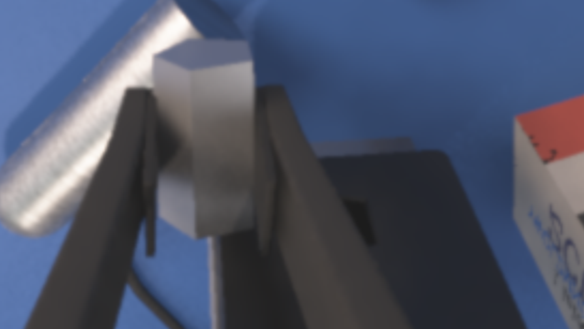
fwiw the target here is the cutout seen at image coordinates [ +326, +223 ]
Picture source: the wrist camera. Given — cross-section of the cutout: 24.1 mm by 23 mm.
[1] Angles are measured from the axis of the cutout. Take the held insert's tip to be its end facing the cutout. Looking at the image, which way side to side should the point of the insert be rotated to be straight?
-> Left
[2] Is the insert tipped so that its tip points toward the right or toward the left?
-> Its tip points toward the right.
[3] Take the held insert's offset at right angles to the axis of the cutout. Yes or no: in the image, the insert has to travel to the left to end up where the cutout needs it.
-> No
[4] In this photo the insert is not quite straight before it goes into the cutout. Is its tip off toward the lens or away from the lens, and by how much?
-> Toward the lens, 11.4°
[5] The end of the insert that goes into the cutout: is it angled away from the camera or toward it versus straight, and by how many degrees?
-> Toward the camera, 11.4°
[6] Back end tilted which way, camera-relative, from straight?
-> Away from the camera.
